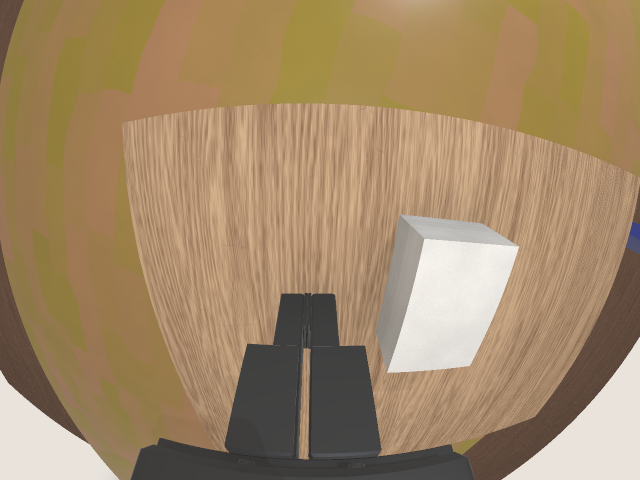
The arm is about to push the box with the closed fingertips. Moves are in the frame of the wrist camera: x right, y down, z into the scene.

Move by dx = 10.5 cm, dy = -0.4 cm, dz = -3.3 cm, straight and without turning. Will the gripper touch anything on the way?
Yes
